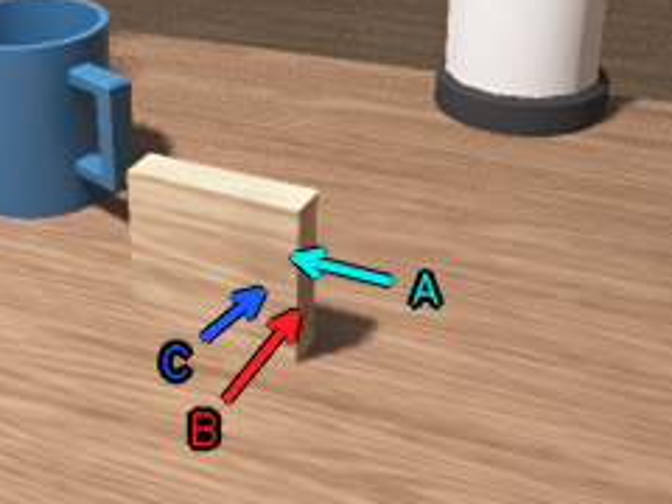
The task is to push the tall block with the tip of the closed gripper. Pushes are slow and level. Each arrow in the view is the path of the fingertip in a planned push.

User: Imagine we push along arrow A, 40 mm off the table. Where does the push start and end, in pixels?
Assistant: From (388, 281) to (296, 257)

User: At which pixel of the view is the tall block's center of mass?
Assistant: (221, 256)

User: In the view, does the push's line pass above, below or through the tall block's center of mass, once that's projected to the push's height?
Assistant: Through it

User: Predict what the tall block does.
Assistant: It slides along with almost no turn.
